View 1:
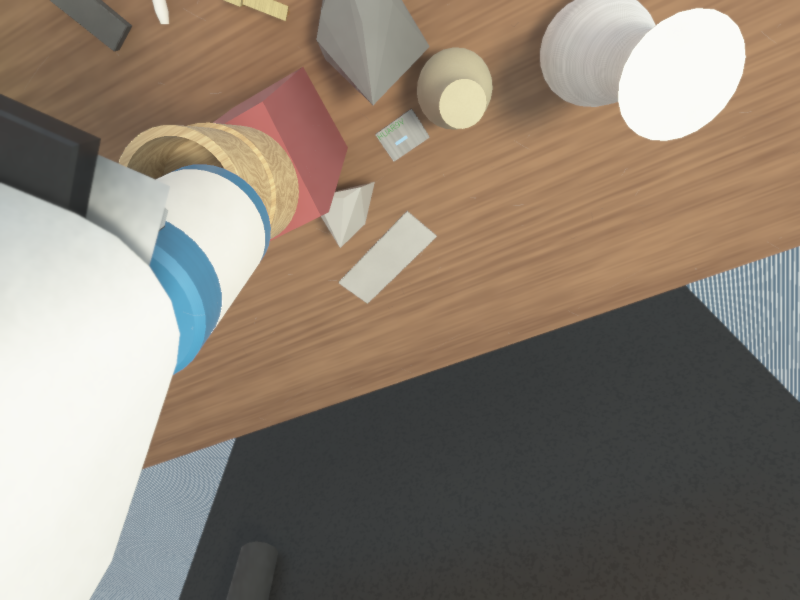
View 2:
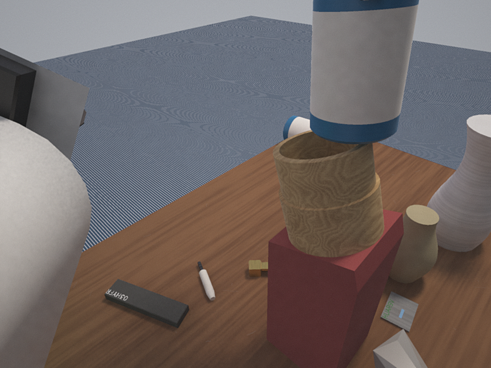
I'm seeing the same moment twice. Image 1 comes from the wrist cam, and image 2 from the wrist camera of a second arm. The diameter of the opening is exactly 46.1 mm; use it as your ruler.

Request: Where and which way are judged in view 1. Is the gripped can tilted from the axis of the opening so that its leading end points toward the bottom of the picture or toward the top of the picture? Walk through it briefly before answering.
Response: Leading end at (213, 222)
30 mm back along its center line: (181, 251)
If it were straight, that would be at (166, 236)
The difference has a component of 17.3 px toward the bottom of the picture
At about 3.19 px/mm, that's 17.3 / 3.19 = 5.4 mm
Its back end leans asin(5.4 / 30) = 10° that way, so its leading end points toward the top of the picture
Answer: up

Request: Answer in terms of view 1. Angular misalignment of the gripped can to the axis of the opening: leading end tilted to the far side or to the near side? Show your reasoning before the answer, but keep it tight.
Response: Leading end at (213, 222)
30 mm back along its center line: (181, 251)
If it were straight, that would be at (166, 236)
The difference has a component of 7.5 px to the near side
At about 2.78 px/mm, that's 7.5 / 2.78 = 2.7 mm
Its back end leans asin(2.7 / 30) = 5° that way, so its leading end points to the far side
Answer: far side

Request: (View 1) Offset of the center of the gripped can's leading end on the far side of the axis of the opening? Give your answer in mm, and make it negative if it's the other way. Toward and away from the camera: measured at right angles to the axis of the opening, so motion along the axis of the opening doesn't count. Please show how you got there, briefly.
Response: View 1: leading end at (213, 222), opening at (179, 198)
View 2: leading end at (351, 129), opening at (320, 142)
Let g be the gap along the axis, d the offset away from view 1's camera, and s the offset downward in view 1
s ≈ 11.7 mm
In view 1 it looks -9.2 mm out along the axis: 0.53 g + 0.84 d - 0.04 s = -9.2
In view 2 it looks 3.9 mm out along the axis: 0.94 g - 0.22 d - 0.25 s = 3.9
Solving: g = 4.2 mm, d = -13.0 mm
Answer: -13.0
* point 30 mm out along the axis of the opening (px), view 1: (127, 207)
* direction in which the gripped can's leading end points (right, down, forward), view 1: [0.00, -0.45, 0.89]
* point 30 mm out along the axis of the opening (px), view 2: (311, 88)
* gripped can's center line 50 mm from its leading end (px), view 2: (361, 26)
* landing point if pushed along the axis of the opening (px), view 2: (352, 136)
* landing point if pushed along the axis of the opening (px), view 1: (218, 221)
